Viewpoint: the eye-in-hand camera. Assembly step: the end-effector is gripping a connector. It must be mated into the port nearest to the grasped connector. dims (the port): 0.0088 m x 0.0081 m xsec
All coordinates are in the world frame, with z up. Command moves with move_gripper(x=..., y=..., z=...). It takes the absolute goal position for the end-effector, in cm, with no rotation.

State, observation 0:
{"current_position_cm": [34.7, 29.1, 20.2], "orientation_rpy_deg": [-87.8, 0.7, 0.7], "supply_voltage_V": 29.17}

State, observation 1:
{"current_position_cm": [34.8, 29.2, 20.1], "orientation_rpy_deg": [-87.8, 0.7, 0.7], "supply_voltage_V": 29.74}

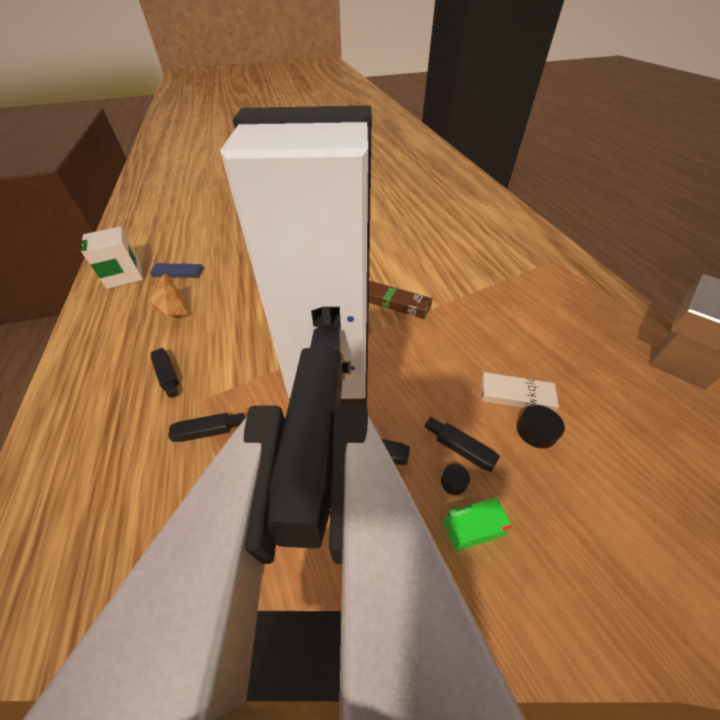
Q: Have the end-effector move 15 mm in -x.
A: move_gripper(x=33.3, y=29.2, z=20.1)
